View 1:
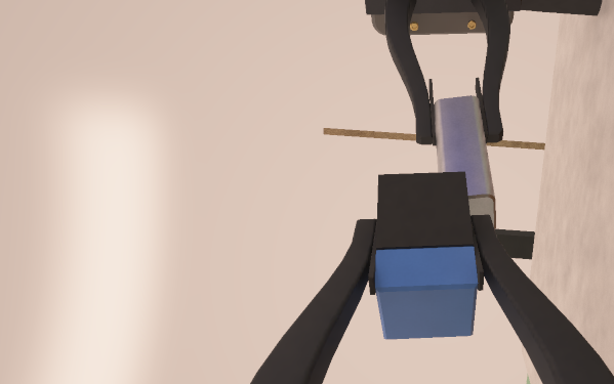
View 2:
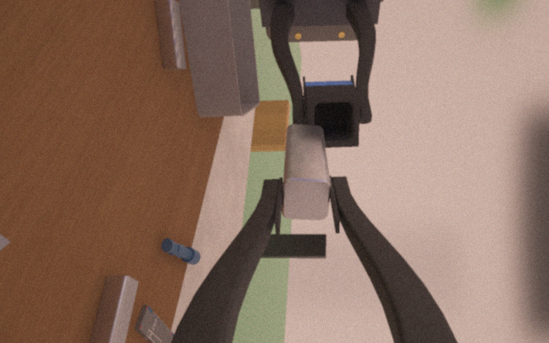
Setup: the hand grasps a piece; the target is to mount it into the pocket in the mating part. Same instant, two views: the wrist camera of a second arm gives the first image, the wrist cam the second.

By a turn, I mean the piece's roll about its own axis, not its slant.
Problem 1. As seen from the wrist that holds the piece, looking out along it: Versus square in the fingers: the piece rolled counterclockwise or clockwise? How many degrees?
clockwise, 6°
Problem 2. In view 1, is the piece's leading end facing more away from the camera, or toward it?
toward
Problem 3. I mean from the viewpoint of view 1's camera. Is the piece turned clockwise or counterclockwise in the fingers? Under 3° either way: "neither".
counterclockwise
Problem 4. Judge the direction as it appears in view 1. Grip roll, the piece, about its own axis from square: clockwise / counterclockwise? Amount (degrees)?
counterclockwise, 6°
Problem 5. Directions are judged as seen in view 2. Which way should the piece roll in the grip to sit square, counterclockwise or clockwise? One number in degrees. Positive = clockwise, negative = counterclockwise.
-6
